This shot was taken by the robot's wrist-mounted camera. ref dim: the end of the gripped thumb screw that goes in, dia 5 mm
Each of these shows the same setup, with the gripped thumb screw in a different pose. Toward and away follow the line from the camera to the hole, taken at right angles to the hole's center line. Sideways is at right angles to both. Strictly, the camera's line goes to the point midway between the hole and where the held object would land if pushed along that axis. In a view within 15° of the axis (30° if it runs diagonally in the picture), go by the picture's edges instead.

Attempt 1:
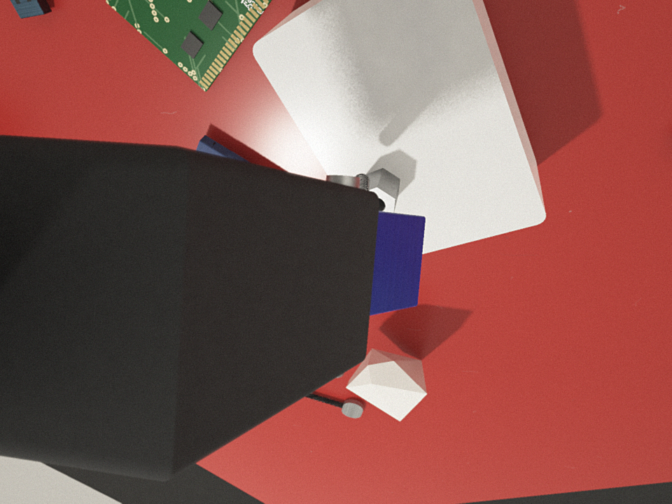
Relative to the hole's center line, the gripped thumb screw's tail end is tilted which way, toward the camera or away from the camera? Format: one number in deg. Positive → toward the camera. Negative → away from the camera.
5.0
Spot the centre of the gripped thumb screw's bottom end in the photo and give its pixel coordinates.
(361, 180)
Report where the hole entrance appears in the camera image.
(375, 205)
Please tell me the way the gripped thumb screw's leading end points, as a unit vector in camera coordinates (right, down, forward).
[0.11, -0.62, 0.78]

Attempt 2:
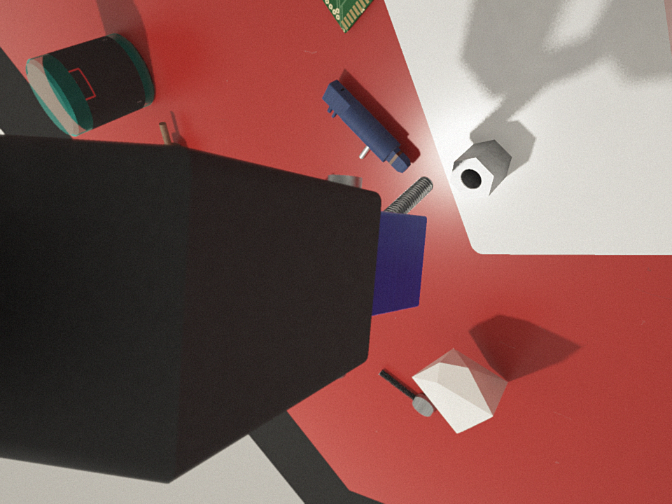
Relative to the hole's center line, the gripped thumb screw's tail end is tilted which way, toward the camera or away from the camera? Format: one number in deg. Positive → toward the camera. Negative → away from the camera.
0.4
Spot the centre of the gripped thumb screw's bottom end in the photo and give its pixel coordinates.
(426, 183)
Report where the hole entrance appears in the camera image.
(470, 179)
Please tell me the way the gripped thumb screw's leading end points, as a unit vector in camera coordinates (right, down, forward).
[0.62, -0.55, 0.56]

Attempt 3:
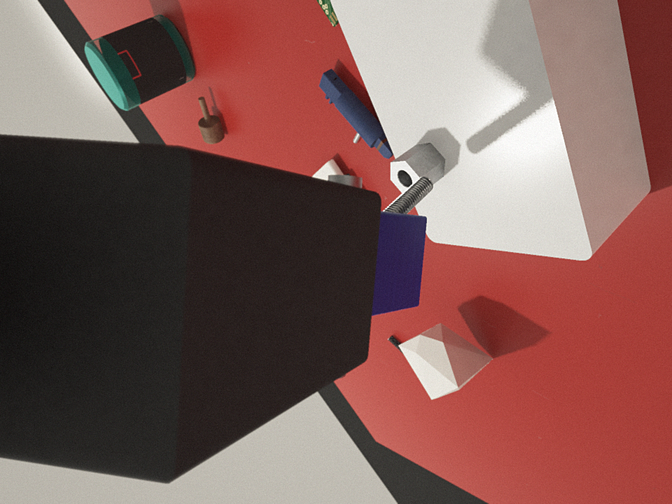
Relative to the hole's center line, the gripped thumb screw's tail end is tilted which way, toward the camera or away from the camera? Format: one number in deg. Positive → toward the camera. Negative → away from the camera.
11.1
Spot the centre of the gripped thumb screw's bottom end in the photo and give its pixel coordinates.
(426, 183)
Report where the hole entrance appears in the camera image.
(404, 178)
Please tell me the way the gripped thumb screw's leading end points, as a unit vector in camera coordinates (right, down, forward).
[0.62, -0.55, 0.56]

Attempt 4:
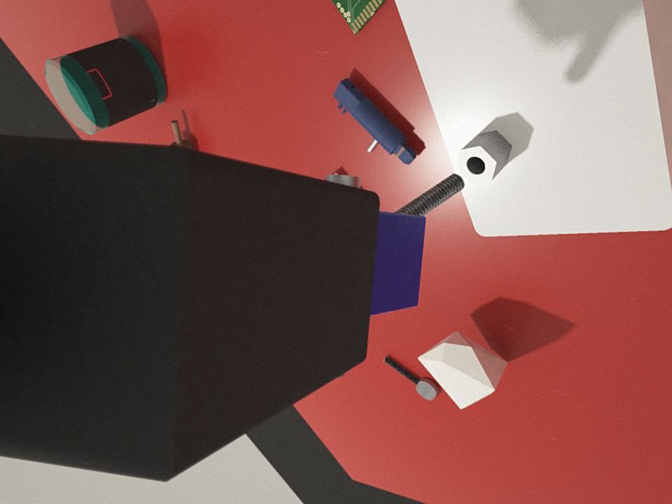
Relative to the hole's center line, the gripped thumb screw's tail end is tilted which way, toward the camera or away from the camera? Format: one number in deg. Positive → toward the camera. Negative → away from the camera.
-16.9
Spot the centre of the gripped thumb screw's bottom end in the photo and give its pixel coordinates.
(458, 181)
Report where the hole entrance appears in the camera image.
(475, 165)
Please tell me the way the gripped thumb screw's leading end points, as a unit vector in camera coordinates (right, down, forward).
[0.80, -0.53, 0.28]

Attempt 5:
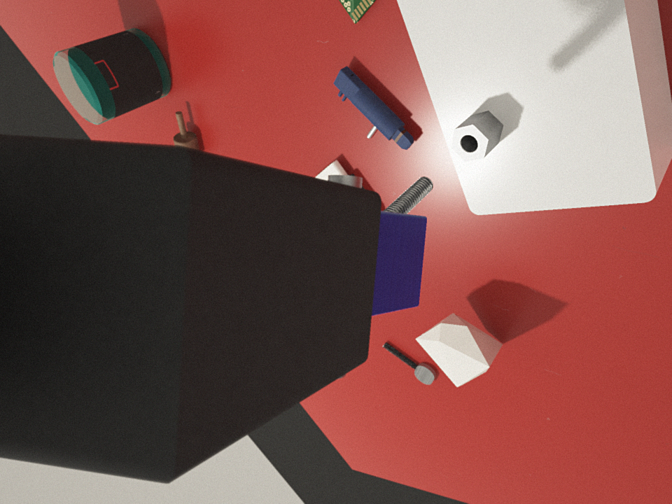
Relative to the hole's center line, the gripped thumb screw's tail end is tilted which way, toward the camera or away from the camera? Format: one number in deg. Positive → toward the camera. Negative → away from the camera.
0.0
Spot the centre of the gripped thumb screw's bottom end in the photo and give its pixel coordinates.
(426, 183)
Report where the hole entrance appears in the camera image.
(468, 143)
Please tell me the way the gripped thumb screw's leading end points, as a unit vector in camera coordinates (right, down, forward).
[0.62, -0.55, 0.56]
